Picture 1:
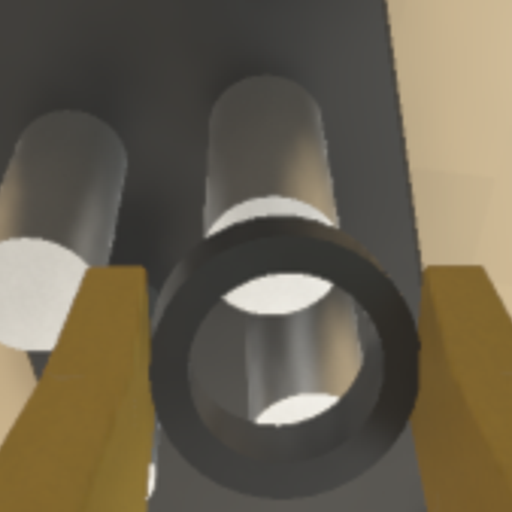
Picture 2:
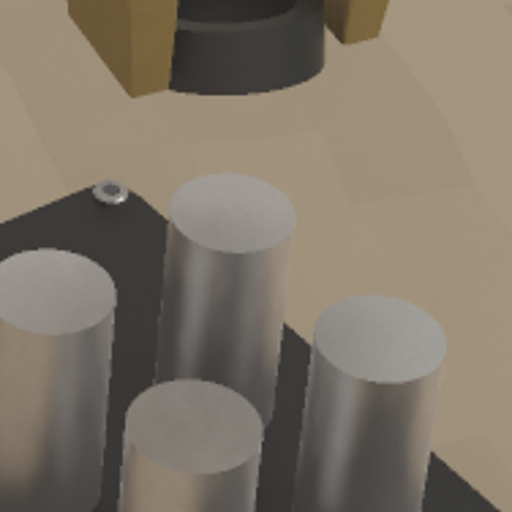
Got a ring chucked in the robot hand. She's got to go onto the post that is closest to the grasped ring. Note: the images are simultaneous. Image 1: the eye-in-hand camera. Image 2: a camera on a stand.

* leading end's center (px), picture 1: (277, 338)
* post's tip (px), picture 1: (272, 257)
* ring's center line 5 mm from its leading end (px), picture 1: (281, 353)
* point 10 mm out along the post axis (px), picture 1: (274, 302)
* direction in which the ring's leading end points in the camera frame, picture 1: [-0.06, -0.15, 0.99]
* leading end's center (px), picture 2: (227, 65)
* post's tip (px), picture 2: (232, 212)
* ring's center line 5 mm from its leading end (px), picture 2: (226, 33)
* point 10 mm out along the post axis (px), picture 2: (238, 160)
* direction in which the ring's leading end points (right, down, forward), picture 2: [0.04, 0.96, 0.28]
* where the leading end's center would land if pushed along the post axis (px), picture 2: (215, 192)
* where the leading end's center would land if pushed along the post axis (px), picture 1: (271, 224)
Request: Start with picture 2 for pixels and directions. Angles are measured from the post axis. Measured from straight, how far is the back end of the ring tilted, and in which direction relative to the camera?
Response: 18°, away from the camera
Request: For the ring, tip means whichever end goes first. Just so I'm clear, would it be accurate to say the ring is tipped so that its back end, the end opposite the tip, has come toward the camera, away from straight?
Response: No
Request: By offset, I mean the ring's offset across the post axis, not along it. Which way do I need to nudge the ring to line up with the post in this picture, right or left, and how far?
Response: Right, 2.9 mm
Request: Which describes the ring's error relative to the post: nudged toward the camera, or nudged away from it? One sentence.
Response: It's nudged away from the camera.
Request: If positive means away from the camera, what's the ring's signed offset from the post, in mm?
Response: +4.4 mm
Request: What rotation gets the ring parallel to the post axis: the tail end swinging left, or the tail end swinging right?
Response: right
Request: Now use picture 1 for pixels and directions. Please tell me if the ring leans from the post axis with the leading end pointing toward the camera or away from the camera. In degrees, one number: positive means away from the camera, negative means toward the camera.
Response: 19
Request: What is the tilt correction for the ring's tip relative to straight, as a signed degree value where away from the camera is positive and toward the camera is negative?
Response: -19°
